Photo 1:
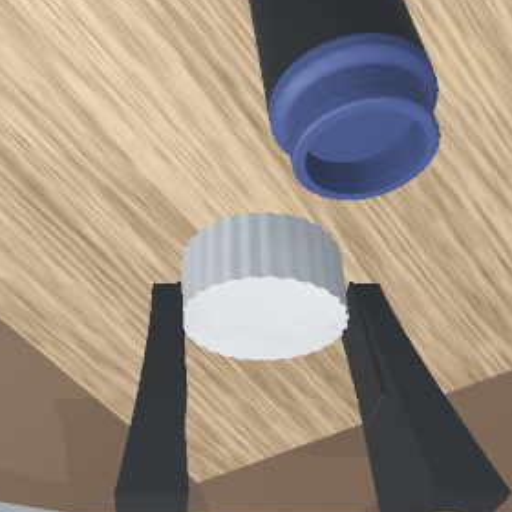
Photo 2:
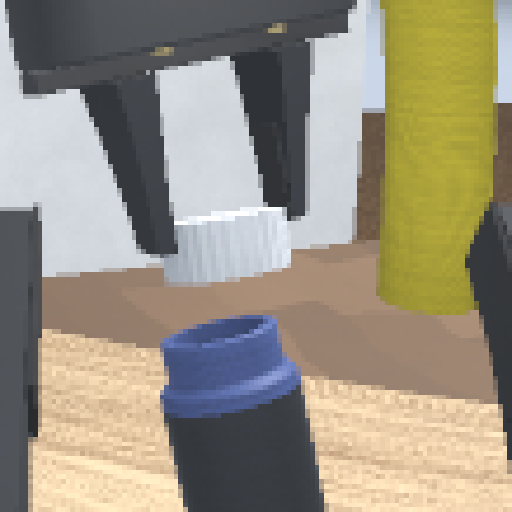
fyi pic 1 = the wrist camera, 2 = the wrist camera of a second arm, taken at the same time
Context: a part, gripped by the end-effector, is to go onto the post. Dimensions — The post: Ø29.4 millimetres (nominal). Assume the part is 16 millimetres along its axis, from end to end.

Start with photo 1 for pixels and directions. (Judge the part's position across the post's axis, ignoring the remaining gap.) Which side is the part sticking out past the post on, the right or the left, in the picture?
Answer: left
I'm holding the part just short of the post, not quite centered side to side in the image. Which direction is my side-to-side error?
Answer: Leftward.
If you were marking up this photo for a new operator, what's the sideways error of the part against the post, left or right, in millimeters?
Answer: Left, 25.7 mm
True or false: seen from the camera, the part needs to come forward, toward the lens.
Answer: True
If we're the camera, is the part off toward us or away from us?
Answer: away from us
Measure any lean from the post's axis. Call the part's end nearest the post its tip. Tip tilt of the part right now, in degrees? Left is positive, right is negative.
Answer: -4°
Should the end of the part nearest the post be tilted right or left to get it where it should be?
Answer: left
